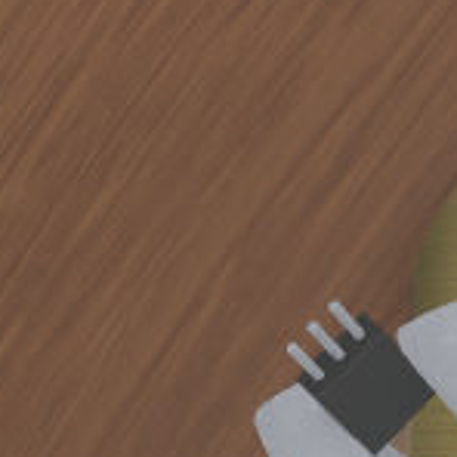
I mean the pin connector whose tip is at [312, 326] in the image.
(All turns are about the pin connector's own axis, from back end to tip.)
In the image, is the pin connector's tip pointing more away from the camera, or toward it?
toward

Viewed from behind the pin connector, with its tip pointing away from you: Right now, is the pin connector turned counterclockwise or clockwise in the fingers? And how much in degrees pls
clockwise, 20.9°
